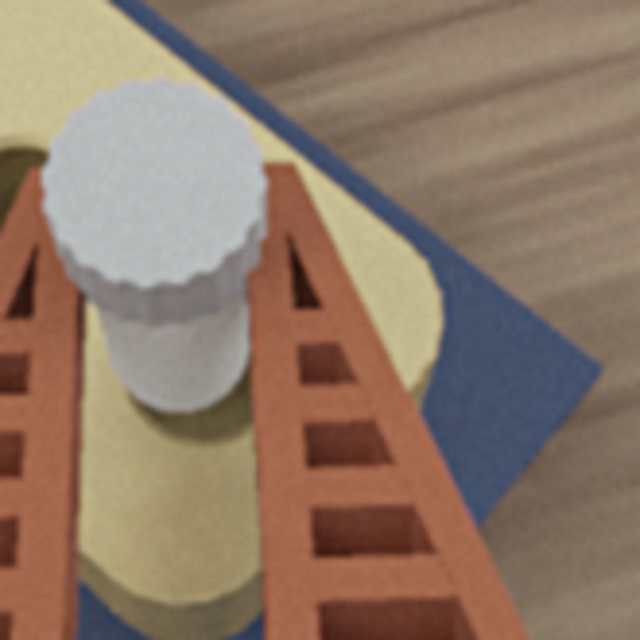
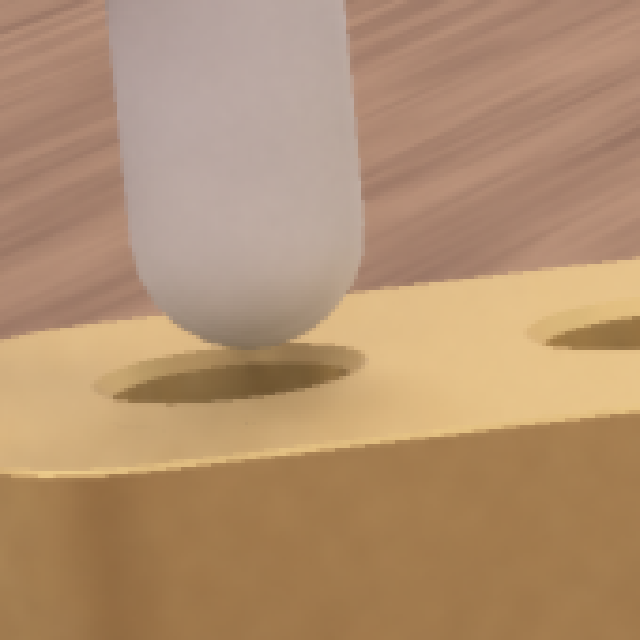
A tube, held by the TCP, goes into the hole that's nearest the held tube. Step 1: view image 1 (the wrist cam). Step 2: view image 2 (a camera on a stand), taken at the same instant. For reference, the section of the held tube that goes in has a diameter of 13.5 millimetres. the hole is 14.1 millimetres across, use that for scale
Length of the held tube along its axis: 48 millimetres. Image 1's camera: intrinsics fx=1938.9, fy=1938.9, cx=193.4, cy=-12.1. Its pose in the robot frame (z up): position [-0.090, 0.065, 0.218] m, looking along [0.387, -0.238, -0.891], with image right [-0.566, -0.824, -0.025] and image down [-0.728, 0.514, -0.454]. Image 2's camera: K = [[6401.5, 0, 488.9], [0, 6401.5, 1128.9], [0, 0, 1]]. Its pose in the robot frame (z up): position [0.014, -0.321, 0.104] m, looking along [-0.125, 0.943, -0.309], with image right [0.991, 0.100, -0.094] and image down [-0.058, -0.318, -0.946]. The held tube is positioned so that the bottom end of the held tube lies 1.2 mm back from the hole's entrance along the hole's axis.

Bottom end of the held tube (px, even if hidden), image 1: [181, 358]
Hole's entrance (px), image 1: [203, 365]
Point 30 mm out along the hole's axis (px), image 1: [196, 265]
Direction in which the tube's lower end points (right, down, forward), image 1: [0.04, 0.45, 0.89]
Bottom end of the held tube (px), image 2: [258, 344]
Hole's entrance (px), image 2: [230, 372]
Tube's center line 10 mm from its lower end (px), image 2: [241, 172]
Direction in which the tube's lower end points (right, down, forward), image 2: [0.09, 0.95, 0.30]
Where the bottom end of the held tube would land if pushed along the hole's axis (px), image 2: [260, 365]
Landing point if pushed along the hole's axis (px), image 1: [182, 361]

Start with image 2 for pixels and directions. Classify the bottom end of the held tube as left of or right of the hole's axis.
Right

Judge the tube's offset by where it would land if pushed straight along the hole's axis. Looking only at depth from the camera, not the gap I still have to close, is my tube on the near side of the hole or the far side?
It's on the far side.

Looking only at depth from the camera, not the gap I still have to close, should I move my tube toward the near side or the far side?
Toward the near side.

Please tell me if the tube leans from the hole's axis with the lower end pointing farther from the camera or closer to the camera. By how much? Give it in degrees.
1° closer
